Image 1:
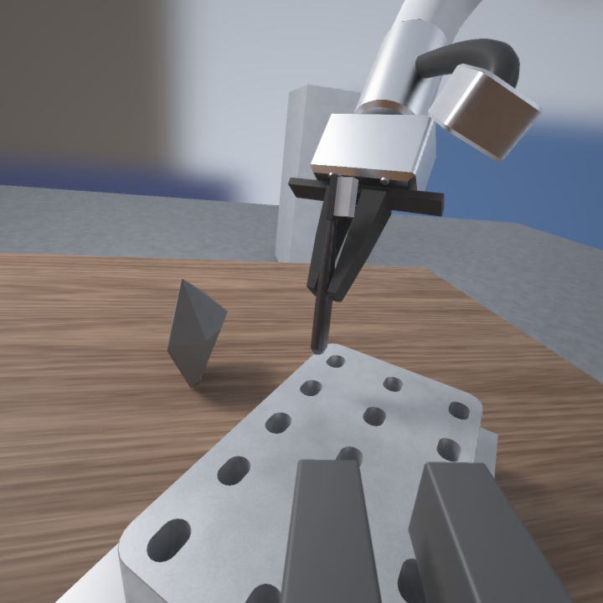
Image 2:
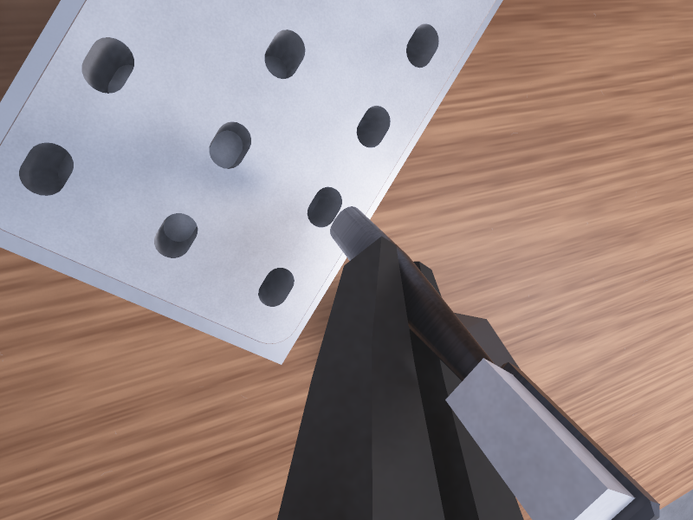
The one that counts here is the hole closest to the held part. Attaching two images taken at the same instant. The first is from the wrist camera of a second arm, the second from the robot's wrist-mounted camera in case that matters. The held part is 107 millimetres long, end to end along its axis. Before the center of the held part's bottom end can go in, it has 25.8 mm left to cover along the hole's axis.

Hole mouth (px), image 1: [311, 387]
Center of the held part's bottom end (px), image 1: [318, 352]
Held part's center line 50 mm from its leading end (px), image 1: [327, 273]
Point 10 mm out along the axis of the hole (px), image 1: [313, 375]
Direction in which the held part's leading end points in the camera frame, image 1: [-0.10, 0.98, 0.19]
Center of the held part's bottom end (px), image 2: [342, 219]
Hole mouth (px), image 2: [325, 207]
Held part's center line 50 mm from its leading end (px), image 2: [407, 292]
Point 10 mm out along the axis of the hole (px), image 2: [332, 209]
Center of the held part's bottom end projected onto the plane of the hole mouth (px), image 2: [321, 212]
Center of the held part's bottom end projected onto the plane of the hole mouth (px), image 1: [313, 386]
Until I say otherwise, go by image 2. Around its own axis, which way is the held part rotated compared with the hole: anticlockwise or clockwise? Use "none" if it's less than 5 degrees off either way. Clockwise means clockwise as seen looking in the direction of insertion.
none
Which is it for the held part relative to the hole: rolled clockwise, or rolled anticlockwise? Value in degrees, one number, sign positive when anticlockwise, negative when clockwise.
-1
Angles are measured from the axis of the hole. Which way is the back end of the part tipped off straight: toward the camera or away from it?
The back end is tipped away from the camera.
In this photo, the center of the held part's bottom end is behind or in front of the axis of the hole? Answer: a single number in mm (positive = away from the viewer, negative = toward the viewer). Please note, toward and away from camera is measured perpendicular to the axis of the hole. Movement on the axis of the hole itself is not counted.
-0.7
